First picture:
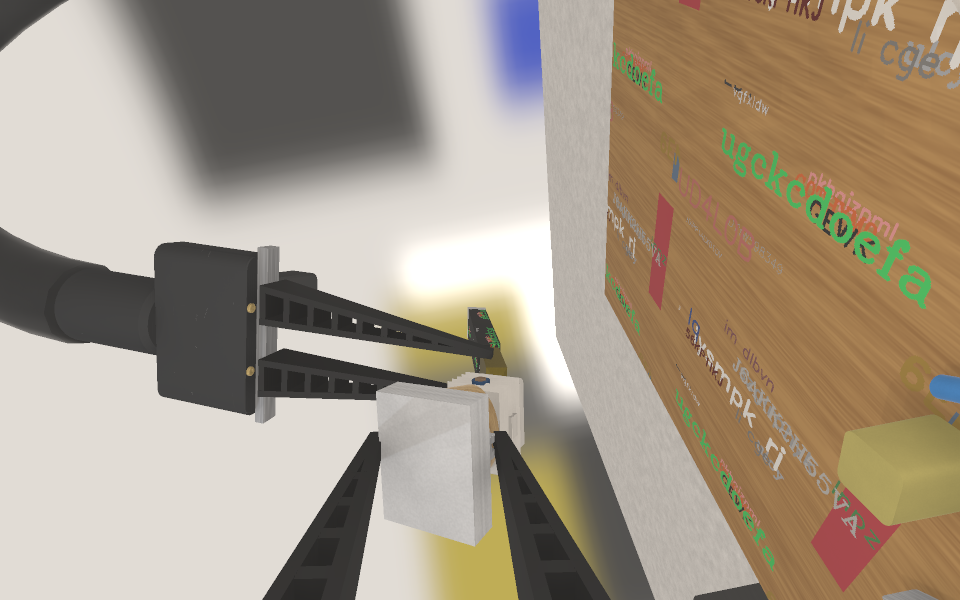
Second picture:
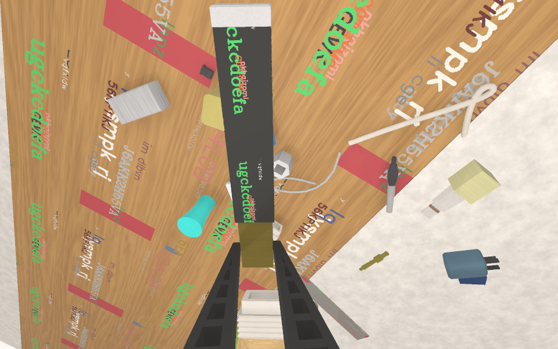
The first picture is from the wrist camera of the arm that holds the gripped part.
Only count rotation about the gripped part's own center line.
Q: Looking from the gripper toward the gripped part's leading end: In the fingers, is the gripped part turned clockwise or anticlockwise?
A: anticlockwise
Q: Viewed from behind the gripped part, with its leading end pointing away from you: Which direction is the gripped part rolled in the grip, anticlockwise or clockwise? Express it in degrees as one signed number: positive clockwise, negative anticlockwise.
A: -4
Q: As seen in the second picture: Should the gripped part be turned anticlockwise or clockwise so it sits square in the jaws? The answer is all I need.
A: anticlockwise
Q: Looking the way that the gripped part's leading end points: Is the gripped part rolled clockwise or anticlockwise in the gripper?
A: anticlockwise
